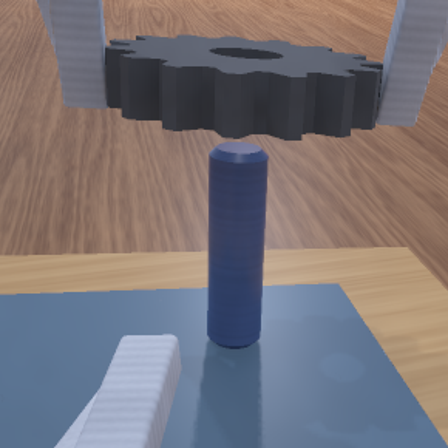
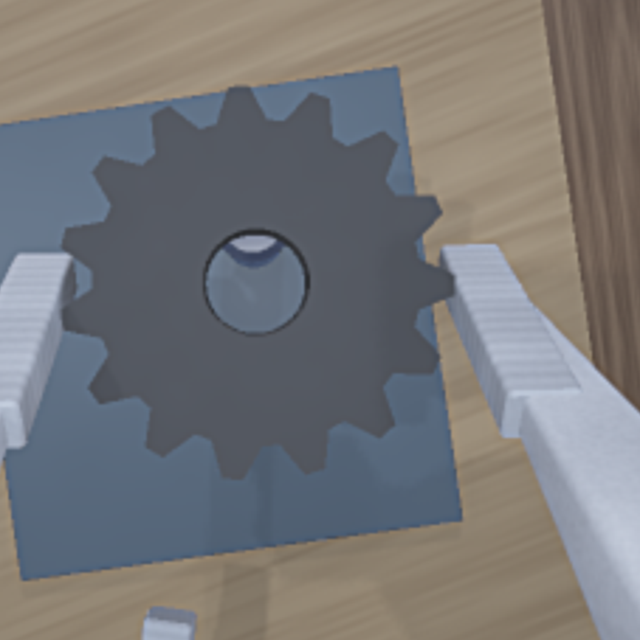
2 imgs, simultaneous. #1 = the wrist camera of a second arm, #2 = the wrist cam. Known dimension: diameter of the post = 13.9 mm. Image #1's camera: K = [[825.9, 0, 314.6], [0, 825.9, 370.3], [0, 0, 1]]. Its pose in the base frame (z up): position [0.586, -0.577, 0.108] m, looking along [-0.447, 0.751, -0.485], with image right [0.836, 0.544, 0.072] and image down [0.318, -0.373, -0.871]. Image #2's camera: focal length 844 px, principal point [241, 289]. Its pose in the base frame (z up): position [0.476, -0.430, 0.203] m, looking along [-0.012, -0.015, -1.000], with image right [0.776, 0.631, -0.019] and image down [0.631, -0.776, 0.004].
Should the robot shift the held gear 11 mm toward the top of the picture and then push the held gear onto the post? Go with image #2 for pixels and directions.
Yes. It's already straight, so go ahead.
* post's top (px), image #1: [239, 147]
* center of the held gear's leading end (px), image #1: [244, 109]
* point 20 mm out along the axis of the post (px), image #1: [241, 57]
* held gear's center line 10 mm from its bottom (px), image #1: [246, 60]
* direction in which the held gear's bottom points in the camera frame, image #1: [-0.08, 0.88, 0.46]
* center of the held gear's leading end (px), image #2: [255, 284]
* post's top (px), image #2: [252, 221]
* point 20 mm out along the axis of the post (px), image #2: [251, 210]
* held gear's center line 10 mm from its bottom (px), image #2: [256, 282]
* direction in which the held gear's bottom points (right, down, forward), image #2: [0.01, 0.02, 1.00]
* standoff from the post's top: 11 mm
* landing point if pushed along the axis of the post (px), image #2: [255, 284]
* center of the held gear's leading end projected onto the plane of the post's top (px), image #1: [242, 160]
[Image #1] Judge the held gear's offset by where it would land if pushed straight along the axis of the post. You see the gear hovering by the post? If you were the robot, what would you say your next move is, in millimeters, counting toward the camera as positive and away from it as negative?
-11 mm
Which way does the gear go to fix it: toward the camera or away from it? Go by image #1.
Away from the camera, 11 mm.
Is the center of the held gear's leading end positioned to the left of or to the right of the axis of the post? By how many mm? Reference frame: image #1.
right, 1 mm
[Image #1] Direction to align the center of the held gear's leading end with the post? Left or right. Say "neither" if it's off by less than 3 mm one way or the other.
neither
